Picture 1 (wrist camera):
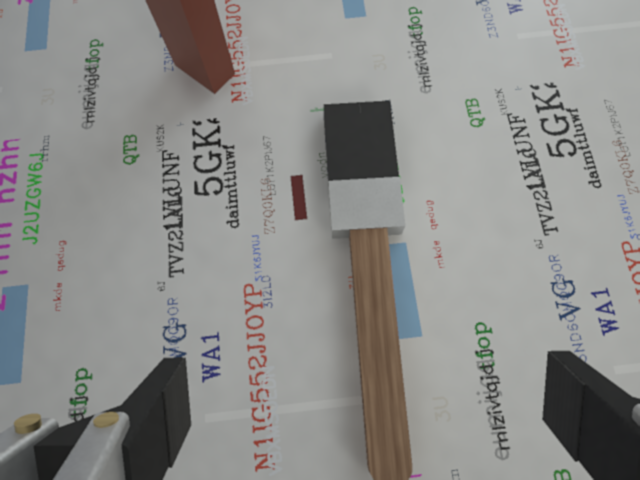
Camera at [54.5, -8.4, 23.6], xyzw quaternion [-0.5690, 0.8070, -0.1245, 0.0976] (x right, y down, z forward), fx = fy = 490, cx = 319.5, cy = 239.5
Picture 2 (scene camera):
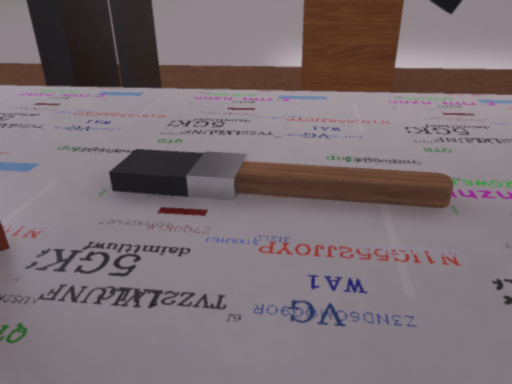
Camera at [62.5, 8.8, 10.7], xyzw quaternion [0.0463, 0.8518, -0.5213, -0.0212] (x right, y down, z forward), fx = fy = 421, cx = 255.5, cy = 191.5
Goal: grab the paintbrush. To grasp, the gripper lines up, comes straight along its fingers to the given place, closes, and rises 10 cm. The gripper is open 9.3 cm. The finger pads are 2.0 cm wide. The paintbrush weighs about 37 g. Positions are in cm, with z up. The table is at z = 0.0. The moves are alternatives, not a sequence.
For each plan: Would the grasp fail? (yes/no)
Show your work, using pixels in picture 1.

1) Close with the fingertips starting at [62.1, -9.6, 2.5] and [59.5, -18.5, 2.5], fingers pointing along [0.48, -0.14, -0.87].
Open fingertips: [297, 227] and [500, 215]
Their height above the table: 2.5 cm
Way in: clear.
Between the pads: nothing. They close 0.9 cm short of it.
Answer: yes

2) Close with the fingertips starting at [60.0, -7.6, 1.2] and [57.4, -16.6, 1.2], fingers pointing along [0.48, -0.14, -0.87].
Open fingertips: [273, 289] and [472, 277]
Their height above the table: 1.2 cm
Way in: clear.
The fingers overlap it by 0.6 cm from their tips.
Width at the pads: 1.7 cm
Once gripped, the pads press on it head-on.
Weight: about 37 g
Center of mass: [368, 245]
The pads can hold that.
Answer: no

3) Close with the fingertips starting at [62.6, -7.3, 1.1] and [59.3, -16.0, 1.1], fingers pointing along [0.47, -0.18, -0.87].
Open fingertips: [251, 241] and [444, 246]
Their height above the table: 1.1 cm
Way in: clear.
The fingers overlap it by 0.7 cm from their tips.
Width at the pads: 1.7 cm
Once gripped, the pads press on it head-on.
Weight: about 37 g
Center of mass: [368, 245]
The pads can hold that.
Answer: no
